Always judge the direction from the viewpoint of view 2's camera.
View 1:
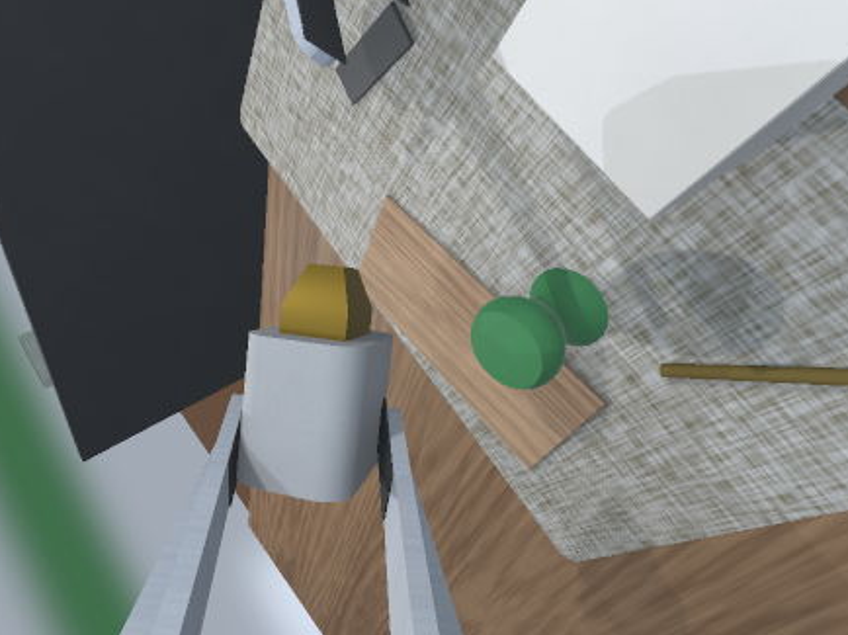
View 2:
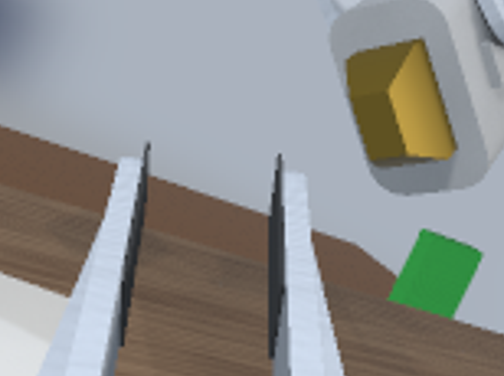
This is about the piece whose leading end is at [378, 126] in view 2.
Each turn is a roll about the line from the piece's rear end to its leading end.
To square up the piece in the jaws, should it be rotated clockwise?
no
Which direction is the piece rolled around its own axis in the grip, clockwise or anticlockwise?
clockwise
